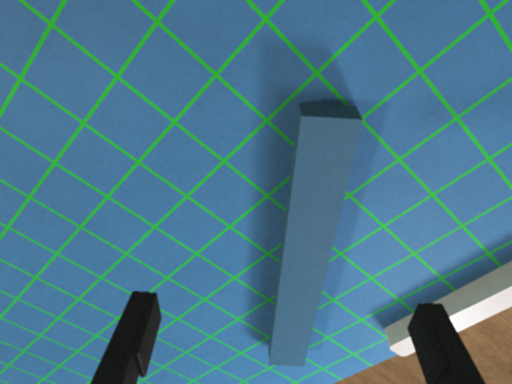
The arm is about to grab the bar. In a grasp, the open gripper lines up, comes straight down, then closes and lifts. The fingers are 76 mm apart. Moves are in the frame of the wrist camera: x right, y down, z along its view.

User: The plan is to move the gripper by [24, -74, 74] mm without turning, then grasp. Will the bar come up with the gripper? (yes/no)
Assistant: yes

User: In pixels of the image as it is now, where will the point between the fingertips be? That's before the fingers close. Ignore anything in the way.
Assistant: [321, 115]

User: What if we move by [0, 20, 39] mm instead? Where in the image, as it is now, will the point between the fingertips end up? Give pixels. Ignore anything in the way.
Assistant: [277, 328]

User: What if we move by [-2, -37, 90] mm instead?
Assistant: [269, 190]
